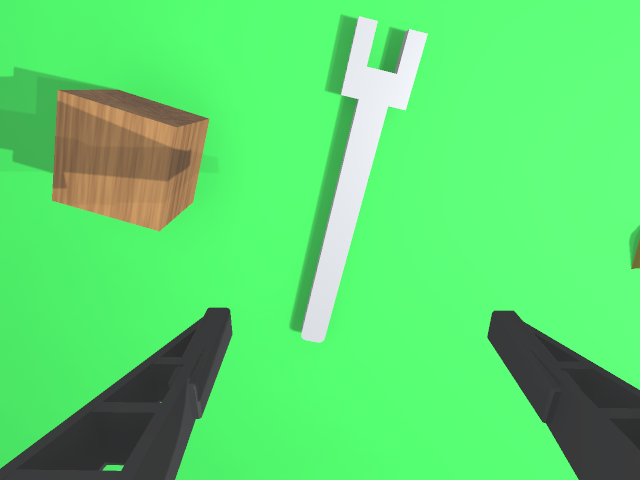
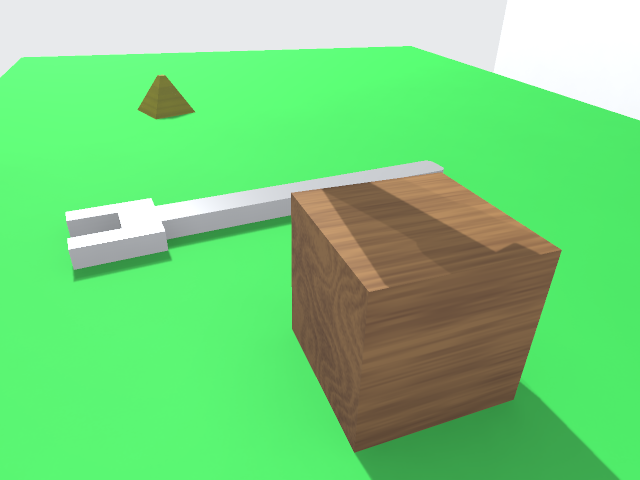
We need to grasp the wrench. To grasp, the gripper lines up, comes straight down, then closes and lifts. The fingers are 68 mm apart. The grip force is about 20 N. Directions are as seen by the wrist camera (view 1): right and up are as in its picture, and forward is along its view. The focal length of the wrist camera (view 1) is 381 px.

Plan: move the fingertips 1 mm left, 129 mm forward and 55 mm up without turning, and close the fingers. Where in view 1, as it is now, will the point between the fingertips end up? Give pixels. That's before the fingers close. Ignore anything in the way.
[335, 184]

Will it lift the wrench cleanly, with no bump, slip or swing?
Yes.

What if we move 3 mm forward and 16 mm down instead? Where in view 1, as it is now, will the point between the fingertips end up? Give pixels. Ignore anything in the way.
[358, 378]

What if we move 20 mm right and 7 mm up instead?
[435, 295]
